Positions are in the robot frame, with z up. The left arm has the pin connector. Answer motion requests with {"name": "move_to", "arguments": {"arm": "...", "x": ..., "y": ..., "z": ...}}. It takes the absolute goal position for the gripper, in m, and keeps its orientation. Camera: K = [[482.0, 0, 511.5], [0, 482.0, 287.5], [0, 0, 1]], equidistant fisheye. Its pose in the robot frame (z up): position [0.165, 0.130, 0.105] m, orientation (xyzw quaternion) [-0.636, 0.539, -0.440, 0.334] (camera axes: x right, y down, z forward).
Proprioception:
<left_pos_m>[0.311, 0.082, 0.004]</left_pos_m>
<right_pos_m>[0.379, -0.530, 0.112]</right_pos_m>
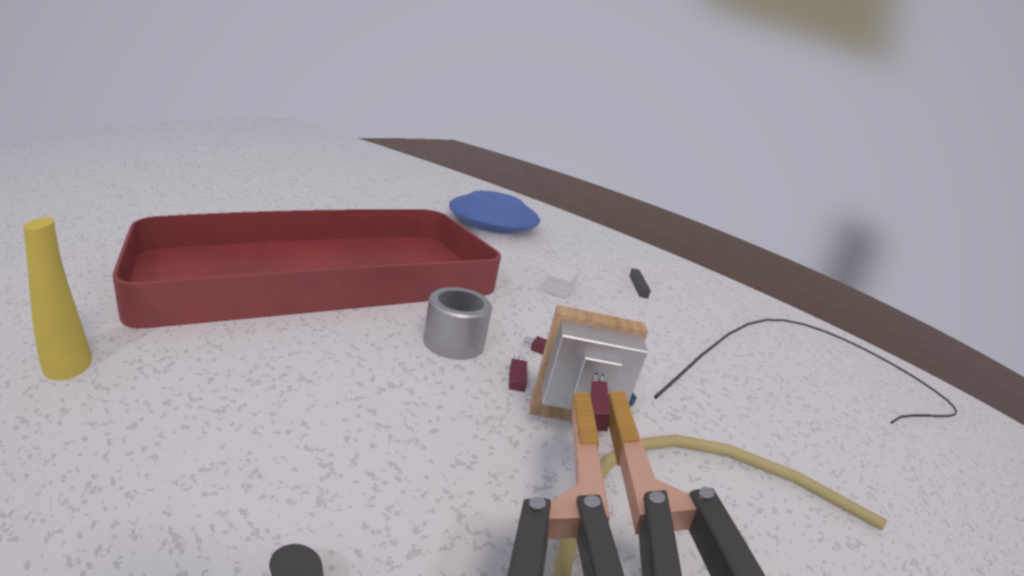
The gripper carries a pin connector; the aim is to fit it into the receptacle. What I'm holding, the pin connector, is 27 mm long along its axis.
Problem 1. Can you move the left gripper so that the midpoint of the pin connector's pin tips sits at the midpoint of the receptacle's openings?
{"name": "move_to", "arguments": {"arm": "left", "x": 0.312, "y": 0.082, "z": 0.004}}
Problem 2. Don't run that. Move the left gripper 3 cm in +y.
{"name": "move_to", "arguments": {"arm": "left", "x": 0.311, "y": 0.112, "z": 0.004}}
